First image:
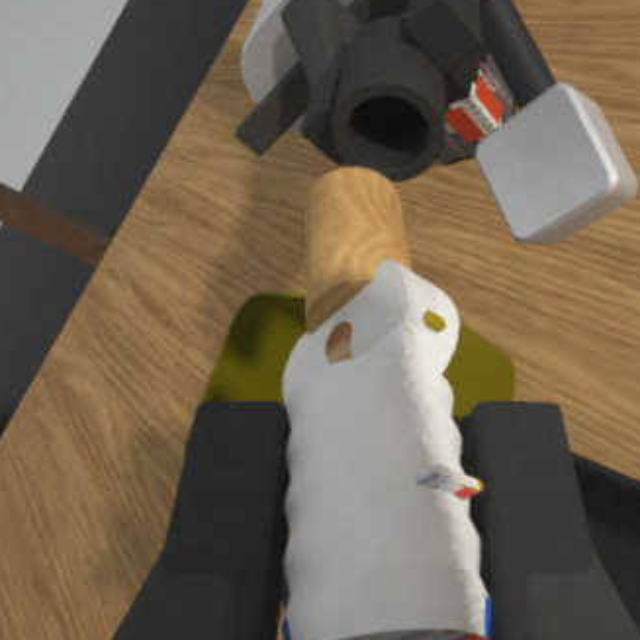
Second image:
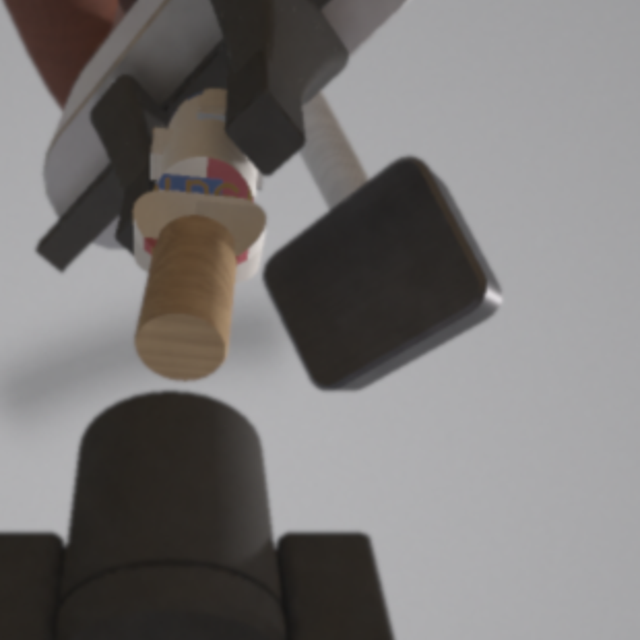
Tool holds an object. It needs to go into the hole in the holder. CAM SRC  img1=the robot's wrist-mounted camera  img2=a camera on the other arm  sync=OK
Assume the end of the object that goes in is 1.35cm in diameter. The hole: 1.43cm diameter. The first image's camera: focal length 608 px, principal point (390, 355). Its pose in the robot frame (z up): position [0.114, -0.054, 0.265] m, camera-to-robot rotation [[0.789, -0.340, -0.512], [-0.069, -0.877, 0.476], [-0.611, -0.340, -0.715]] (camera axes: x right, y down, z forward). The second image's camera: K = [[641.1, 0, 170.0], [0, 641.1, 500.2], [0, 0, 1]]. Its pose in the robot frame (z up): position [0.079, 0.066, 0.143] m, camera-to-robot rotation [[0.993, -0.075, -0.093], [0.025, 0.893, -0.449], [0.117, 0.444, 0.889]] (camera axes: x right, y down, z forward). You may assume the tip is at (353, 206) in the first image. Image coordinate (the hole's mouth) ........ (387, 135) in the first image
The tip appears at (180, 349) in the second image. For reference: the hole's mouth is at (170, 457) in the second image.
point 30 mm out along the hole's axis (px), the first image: (374, 253)
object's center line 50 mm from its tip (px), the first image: (382, 553)
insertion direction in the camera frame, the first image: [0.06, -0.79, 0.62]
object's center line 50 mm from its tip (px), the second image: (210, 159)
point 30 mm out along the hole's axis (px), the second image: (170, 297)
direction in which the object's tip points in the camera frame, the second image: [-0.12, 0.83, -0.54]
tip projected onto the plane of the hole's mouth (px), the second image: (182, 491)
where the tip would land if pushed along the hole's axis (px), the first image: (368, 107)
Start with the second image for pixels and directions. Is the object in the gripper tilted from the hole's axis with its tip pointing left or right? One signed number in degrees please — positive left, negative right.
+7
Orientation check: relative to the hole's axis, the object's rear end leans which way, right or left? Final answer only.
right
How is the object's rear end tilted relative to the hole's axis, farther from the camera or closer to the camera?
closer
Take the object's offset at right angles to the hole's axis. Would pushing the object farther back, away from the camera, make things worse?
Yes
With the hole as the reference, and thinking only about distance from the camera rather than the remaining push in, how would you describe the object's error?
Further from the camera than the target
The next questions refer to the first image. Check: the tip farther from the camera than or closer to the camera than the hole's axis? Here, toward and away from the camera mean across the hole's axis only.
closer
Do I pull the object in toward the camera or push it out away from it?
Push it out away from the camera, 4.7 mm.
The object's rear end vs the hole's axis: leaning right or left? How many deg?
right, 9°
